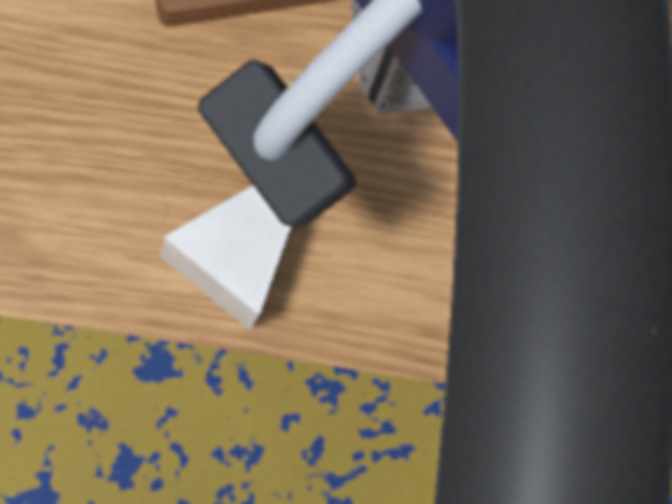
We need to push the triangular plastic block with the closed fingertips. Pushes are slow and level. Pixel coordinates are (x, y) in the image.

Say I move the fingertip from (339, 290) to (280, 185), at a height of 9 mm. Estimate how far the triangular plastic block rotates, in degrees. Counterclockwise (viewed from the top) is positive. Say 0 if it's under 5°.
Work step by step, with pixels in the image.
In the image, it goes mostly up.
The center of mass is at (243, 242). Projected to the push's height, it's at (240, 247).
The push's line passes right of the center of mass.
Pushing up, right of the center of mass, turns it counterclockwise.
Answer: 31
